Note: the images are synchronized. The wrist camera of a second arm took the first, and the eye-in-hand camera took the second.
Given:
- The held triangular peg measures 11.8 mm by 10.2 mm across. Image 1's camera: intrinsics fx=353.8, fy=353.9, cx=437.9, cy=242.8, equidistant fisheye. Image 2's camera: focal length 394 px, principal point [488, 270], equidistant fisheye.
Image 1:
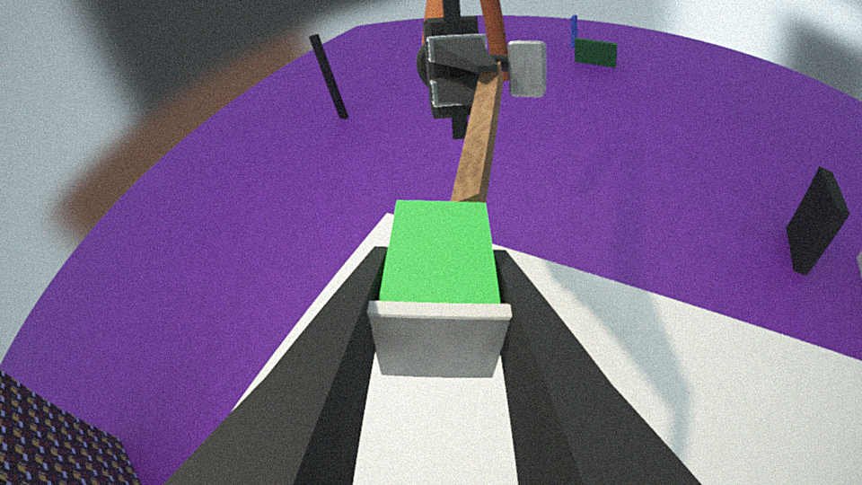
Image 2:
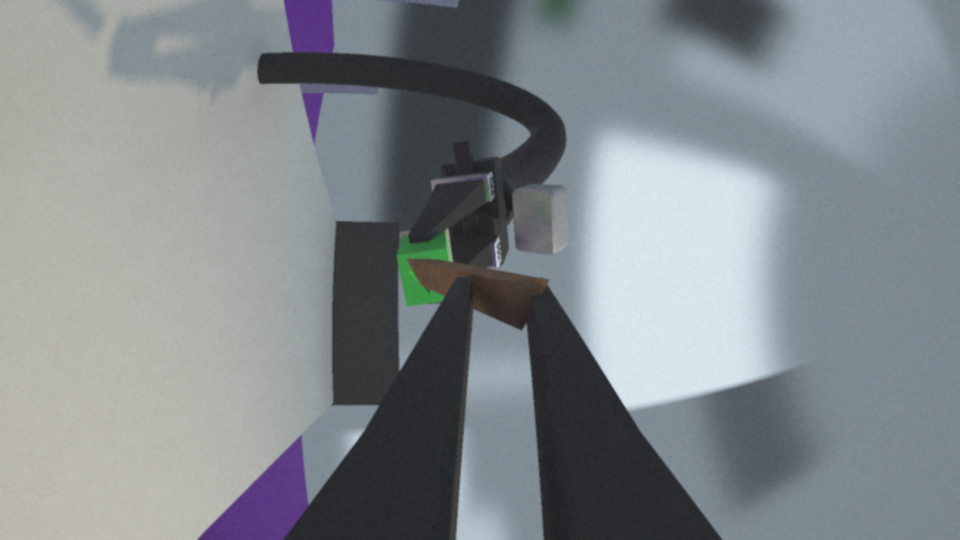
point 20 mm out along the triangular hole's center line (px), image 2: [425, 296]
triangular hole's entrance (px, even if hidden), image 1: [440, 232]
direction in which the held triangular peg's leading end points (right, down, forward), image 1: [-0.20, 0.85, -0.49]
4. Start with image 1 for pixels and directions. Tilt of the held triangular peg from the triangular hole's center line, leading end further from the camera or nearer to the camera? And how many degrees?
further, 18.0°
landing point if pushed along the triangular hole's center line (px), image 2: [422, 257]
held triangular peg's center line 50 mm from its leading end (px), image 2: [470, 281]
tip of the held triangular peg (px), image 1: [470, 205]
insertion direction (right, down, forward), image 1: [-0.01, 0.66, -0.75]
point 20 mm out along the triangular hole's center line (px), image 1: [440, 193]
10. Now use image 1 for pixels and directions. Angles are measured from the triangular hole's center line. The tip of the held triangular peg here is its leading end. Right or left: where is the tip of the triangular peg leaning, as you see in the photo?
left
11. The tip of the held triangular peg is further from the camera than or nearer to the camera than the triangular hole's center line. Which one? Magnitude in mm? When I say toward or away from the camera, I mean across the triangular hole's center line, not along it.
further, 1.0 mm
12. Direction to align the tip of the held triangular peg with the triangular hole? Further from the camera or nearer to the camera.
nearer
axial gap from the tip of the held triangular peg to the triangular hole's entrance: 13.9 mm
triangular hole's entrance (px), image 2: [426, 278]
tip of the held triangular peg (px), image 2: [420, 267]
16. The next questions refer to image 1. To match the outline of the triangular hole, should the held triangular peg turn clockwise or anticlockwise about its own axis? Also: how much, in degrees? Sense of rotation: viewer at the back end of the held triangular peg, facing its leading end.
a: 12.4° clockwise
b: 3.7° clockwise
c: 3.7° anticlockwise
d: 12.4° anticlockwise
d
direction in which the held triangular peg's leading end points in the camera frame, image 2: [-0.42, -0.08, 0.91]
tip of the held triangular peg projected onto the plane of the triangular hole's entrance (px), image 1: [473, 234]
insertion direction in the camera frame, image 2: [-0.13, -0.32, 0.94]
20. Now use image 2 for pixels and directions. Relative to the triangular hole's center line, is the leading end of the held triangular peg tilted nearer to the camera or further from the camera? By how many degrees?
further, 15.0°
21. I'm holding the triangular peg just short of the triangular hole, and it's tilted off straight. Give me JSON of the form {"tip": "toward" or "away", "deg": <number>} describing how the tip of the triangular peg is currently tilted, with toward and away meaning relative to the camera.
{"tip": "away", "deg": 15.0}
